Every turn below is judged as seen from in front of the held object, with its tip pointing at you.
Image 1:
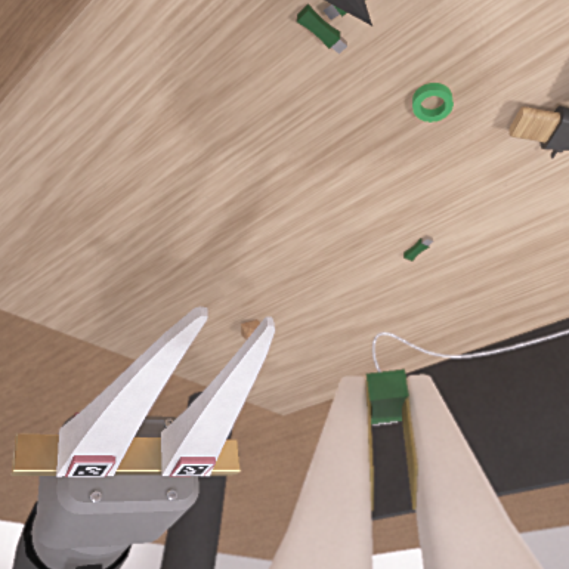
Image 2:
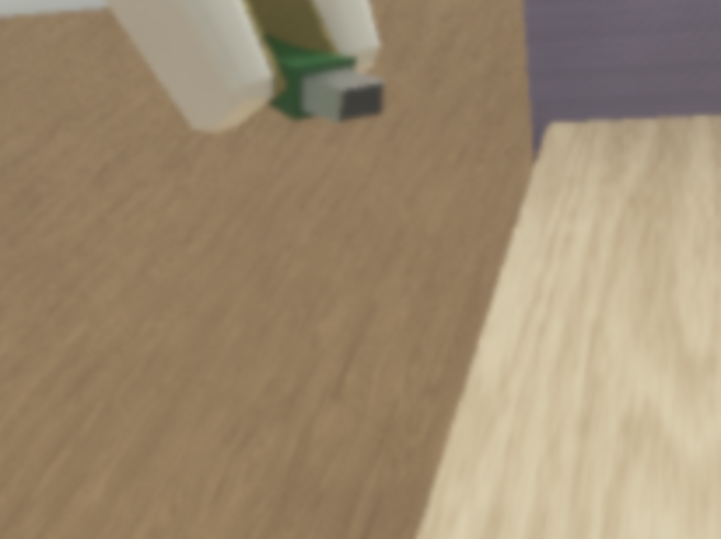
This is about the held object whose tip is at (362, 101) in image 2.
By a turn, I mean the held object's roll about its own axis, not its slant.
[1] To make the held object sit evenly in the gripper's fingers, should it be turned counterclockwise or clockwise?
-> counterclockwise
